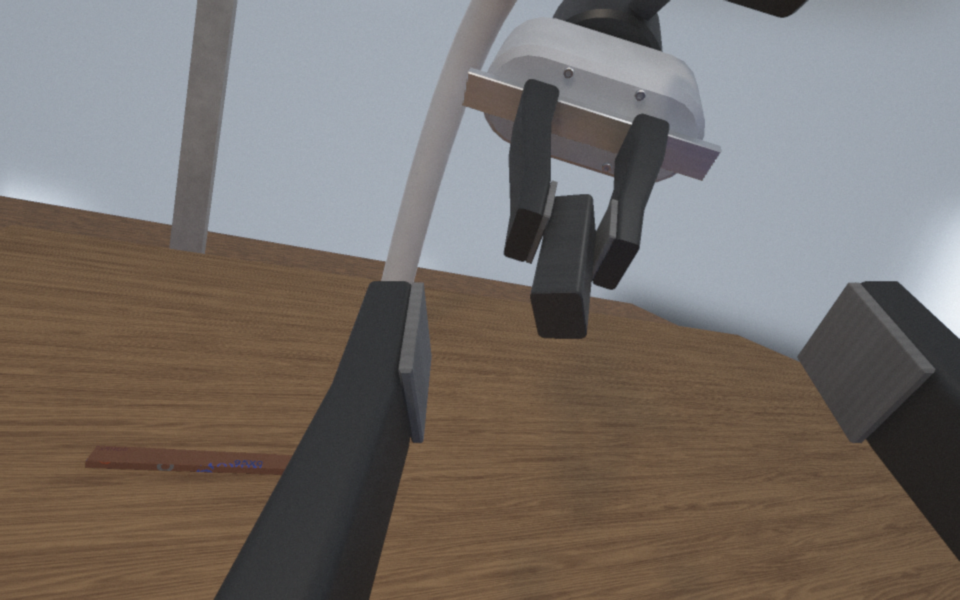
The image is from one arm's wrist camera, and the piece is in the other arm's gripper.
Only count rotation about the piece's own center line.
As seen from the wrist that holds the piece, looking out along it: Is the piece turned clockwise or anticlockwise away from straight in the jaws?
Clockwise
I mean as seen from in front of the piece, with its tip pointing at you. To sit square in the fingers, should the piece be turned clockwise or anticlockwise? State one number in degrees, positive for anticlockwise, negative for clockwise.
-25
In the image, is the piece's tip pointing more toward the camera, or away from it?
Toward
